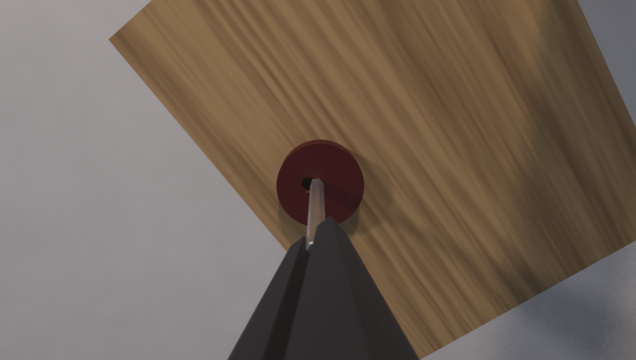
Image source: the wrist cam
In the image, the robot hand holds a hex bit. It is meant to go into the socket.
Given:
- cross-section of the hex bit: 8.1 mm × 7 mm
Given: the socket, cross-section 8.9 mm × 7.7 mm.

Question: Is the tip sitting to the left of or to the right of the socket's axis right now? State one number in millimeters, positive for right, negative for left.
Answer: 4.9

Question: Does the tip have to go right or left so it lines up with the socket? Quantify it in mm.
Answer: Left, 4.9 mm

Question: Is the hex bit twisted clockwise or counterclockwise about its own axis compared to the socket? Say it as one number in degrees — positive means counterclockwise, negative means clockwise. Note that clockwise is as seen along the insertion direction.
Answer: 3

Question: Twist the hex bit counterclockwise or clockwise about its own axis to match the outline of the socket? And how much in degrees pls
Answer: Clockwise, 3°

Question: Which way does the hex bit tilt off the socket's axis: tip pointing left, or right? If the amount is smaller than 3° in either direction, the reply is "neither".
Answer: neither

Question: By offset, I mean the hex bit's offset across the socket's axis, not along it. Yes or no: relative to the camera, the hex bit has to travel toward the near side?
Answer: No

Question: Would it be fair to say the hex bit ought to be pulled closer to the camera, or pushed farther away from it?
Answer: pushed

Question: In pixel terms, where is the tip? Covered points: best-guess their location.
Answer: (316, 184)

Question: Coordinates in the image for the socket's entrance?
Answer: (308, 185)

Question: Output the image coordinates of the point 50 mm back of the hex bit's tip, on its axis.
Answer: (316, 215)

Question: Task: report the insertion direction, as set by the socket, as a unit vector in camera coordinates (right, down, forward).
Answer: [0.00, -0.28, 0.96]

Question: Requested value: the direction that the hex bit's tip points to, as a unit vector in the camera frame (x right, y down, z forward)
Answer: [0.00, -0.28, 0.96]

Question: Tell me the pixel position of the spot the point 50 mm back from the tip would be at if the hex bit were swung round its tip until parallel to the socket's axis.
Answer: (316, 215)

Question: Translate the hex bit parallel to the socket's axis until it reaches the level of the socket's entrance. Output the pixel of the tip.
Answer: (316, 184)
